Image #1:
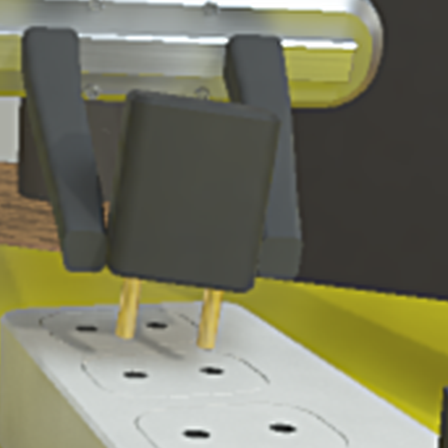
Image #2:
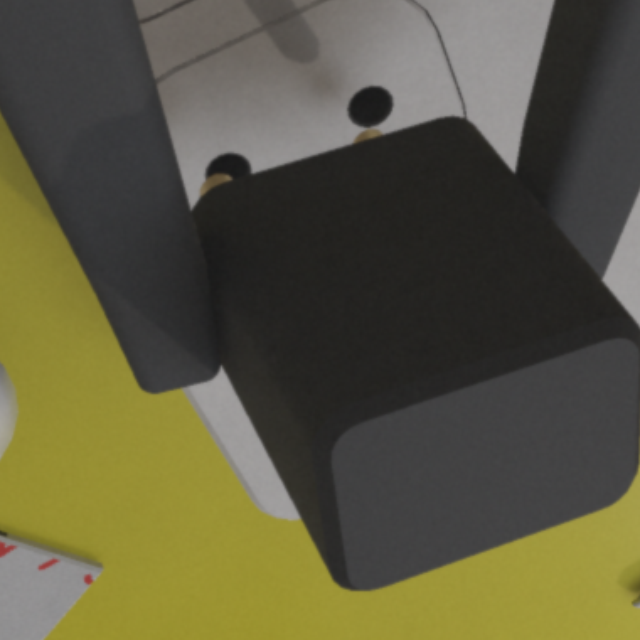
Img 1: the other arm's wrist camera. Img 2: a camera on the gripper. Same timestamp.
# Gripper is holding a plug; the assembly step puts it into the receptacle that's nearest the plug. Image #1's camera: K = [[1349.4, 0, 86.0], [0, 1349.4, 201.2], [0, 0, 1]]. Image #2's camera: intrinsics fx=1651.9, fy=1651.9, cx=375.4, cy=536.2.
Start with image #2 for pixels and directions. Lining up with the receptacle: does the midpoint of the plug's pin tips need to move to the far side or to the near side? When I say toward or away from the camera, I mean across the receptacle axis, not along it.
Far side
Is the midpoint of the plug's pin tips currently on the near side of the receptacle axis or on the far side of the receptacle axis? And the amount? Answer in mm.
Near side, 2.1 mm
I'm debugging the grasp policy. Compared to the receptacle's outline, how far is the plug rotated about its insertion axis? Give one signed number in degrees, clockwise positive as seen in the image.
15°
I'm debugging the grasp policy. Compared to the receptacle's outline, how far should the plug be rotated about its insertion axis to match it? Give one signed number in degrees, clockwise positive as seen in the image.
-15°
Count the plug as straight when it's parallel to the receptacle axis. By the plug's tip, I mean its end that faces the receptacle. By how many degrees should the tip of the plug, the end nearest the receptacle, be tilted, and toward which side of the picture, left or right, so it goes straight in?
6° to the right
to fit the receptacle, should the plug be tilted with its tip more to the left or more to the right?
right
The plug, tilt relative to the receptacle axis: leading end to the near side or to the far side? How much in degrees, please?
0°
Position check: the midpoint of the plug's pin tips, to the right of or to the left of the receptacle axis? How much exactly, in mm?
Left, 1.9 mm
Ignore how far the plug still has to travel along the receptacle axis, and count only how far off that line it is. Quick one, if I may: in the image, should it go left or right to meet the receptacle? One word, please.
right
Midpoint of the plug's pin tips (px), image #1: (164,342)
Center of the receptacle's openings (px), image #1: (174,373)
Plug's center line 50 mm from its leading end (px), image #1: (198,129)
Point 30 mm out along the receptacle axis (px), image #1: (180,246)
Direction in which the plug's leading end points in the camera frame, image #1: [-0.14, 0.98, 0.14]
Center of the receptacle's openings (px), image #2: (299,140)
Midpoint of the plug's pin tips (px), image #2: (292,165)
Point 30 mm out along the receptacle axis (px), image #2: (364,292)
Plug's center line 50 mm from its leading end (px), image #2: (464,427)
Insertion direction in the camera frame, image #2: [-0.27, -0.71, 0.65]
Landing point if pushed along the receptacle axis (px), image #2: (278,133)
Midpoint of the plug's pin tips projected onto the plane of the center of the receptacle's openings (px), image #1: (163,370)
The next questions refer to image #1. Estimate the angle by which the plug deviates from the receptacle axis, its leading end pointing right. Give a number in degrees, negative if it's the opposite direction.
-6
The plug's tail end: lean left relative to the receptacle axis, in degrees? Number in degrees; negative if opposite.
-6
